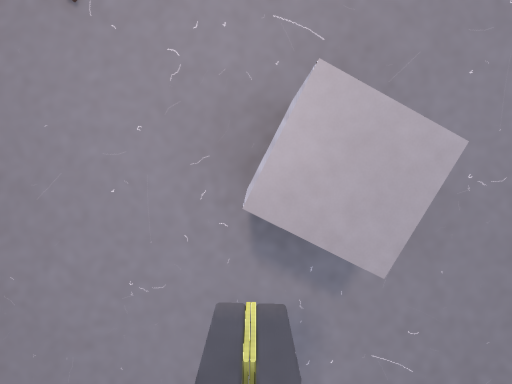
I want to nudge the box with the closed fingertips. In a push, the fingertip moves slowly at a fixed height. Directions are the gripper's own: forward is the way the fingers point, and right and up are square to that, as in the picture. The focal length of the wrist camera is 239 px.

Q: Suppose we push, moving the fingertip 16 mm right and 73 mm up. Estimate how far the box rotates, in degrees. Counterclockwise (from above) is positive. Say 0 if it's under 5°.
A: -31

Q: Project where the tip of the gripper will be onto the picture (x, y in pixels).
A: [295, 148]

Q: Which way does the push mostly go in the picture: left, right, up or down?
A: up

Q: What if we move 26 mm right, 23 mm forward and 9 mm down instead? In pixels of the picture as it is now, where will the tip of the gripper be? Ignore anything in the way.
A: [298, 304]

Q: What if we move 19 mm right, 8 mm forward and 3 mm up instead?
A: [292, 299]

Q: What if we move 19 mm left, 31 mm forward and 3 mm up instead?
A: [217, 274]

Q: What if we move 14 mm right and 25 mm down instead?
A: [279, 366]

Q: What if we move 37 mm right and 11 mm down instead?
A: [333, 340]
